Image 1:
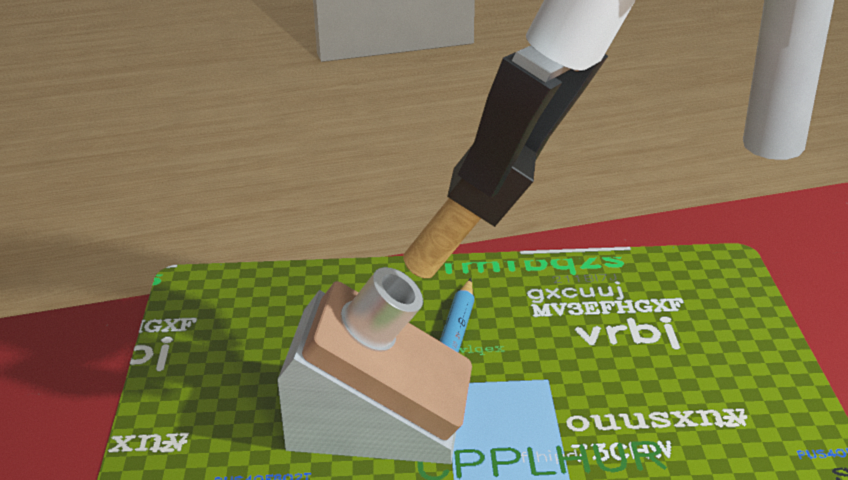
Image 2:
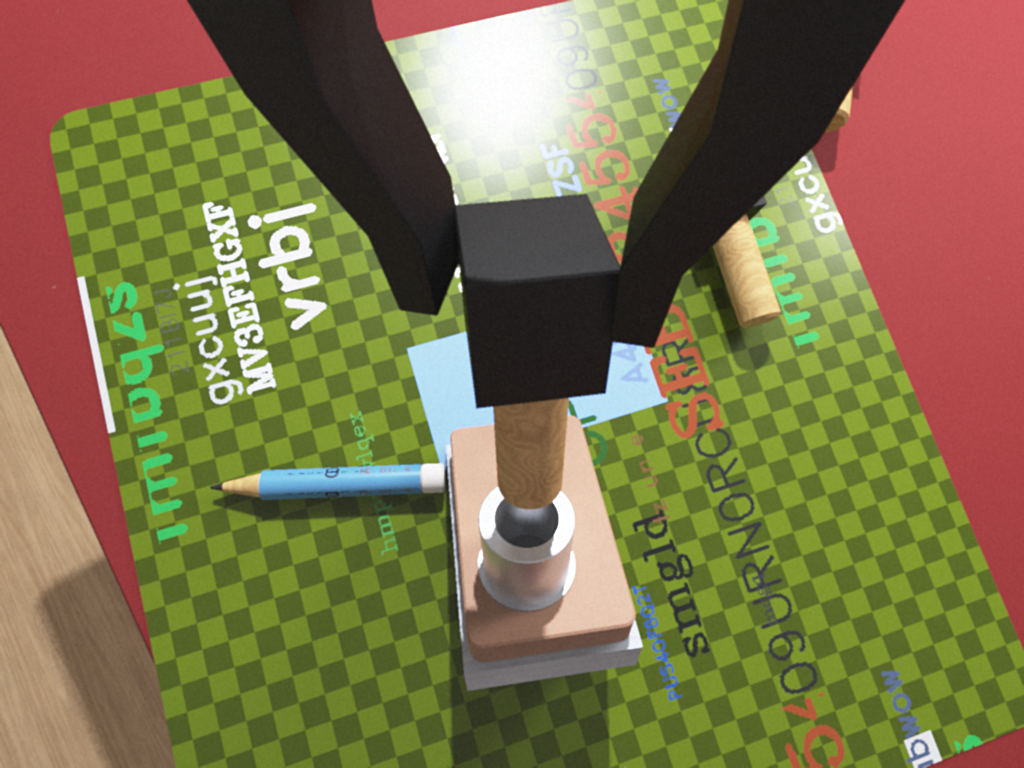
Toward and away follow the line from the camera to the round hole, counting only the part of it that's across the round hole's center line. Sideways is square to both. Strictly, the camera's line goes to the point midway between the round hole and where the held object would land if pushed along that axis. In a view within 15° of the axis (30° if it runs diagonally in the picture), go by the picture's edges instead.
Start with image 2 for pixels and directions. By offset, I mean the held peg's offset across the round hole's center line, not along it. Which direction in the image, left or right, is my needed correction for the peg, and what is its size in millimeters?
Left, 0.9 mm
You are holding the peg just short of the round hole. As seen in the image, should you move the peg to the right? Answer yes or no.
No
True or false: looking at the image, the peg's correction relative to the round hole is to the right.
False
